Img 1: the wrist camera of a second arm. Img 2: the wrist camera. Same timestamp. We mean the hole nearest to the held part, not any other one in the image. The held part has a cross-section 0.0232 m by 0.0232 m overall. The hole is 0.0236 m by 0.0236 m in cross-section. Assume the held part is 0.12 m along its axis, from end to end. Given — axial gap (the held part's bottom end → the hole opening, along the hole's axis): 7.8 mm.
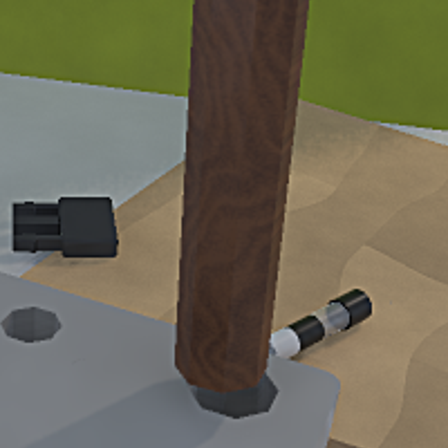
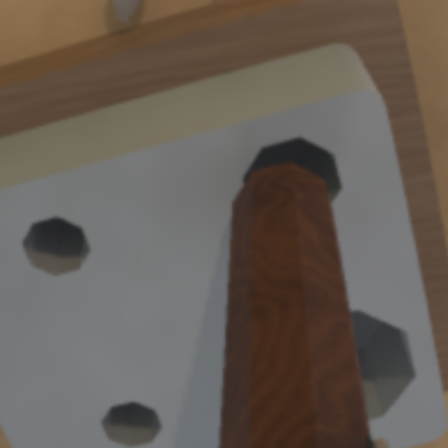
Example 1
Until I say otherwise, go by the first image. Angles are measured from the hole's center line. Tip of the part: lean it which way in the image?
Left

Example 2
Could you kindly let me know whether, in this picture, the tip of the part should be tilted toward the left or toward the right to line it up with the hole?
The tip should be tilted toward the left.

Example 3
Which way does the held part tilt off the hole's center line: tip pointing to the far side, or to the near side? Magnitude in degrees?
5.0° to the near side

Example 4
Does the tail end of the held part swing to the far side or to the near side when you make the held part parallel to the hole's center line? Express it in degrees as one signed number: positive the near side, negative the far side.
+5.0

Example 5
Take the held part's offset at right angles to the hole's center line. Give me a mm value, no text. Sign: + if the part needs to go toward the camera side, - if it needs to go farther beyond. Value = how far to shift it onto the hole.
-1.1

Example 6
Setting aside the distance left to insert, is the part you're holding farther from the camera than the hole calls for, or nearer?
Nearer
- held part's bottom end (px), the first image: (220, 366)
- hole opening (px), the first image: (233, 388)
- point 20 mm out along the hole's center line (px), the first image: (241, 330)
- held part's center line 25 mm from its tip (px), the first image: (227, 285)
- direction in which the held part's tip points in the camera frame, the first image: [-0.05, 0.83, 0.56]
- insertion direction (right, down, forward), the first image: [-0.08, 0.77, 0.63]
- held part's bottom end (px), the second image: (283, 209)
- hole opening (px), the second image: (292, 183)
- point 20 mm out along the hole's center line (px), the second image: (302, 221)
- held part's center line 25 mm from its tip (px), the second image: (286, 256)
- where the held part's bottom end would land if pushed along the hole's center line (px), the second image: (279, 194)
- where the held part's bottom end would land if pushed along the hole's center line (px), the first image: (217, 388)

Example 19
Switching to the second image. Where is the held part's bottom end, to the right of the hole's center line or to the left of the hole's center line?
left
